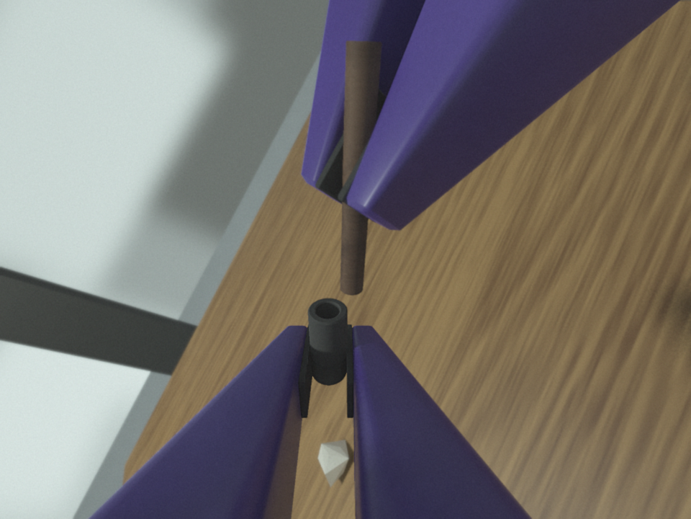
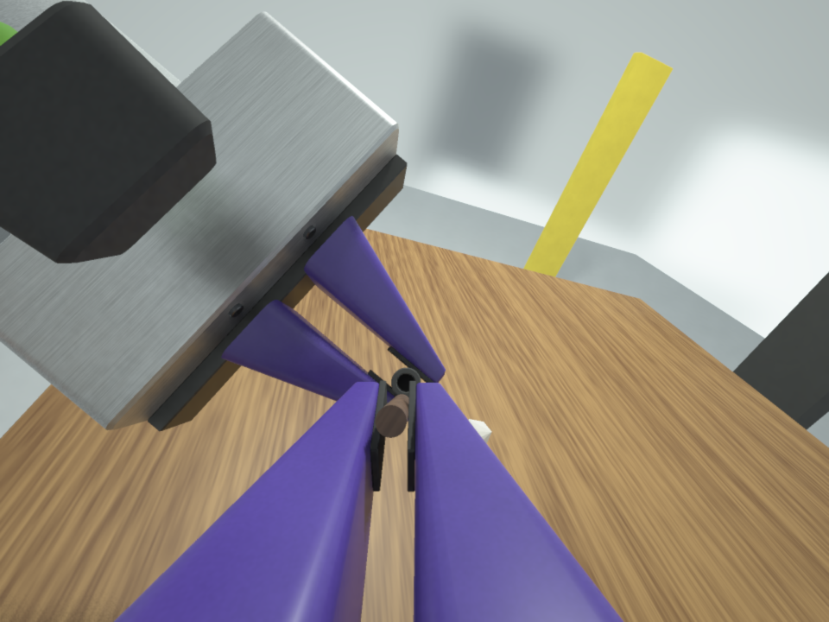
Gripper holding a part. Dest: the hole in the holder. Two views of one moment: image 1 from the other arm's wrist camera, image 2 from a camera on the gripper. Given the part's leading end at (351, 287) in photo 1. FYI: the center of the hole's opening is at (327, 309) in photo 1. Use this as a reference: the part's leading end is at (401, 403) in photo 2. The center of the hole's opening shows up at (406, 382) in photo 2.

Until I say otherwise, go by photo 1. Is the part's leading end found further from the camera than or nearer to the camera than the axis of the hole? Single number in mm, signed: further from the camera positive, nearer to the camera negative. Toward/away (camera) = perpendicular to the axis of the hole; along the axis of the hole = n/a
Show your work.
Tip at (351, 287), hole at (327, 309)
Gap along the axis ≈ 4.5 mm
Pushed straight in, it lands at (351, 302)
Its miss has a component of 7.5 px further from the camera
Scale that way ≈ 2.58 px/mm
Offset = 7.5 / 2.58 = 2.9 mm
=> 2.9
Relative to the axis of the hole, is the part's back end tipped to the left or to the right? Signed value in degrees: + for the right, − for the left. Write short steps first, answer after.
Tip at (351, 287)
50 mm back along its center line: (363, 45)
If it were straight, that would be at (357, 45)
The difference has a component of 5.5 px to the right
At about 6.1 px/mm, that's 5.5 / 6.1 = 0.9 mm
Its back end leans asin(0.9 / 50) = 1° that way, so its tip points to the left
=> 1
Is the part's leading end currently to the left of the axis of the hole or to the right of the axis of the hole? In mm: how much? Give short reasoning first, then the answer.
Tip at (351, 287), hole at (327, 309)
Gap along the axis ≈ 4.5 mm
Pushed straight in, it lands at (351, 302)
Its miss has a component of 23.4 px to the right
Scale that way ≈ 3.95 px/mm
Offset = 23.4 / 3.95 = 5.9 mm
=> 5.9 mm right
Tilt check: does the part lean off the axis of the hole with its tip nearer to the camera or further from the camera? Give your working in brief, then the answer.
If it were straight, the part would be seen about 53° from end-on
It's seen about 51° from end-on
Its back end leans 53 - 51 = 2° nearer to the camera, so its tip points further from the camera
=> further
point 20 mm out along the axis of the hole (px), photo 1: (325, 238)
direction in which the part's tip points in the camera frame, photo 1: [-0.03, 0.83, 0.55]
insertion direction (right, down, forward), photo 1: [-0.01, 0.85, 0.53]
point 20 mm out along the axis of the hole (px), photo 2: (406, 383)
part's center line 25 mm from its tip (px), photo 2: (397, 410)
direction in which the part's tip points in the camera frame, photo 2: [0.01, 0.18, 0.98]
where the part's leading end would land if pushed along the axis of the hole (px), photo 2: (401, 402)
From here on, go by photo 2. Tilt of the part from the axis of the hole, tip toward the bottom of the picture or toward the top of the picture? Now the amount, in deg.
0°
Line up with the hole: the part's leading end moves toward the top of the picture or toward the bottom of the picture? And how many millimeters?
6.4 mm up
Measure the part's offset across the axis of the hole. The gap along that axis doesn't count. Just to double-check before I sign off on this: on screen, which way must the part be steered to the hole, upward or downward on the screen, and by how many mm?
Upward, 6.4 mm
